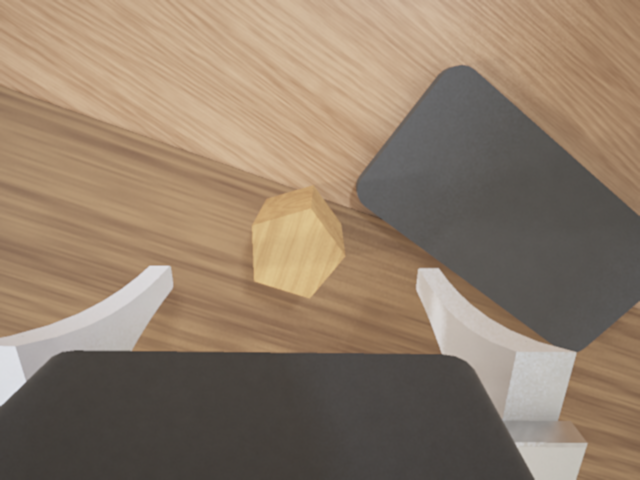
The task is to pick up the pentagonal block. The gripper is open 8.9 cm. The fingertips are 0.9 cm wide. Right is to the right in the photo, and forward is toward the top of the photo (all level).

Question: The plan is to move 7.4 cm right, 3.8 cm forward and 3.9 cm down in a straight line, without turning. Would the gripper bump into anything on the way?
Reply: Yes.
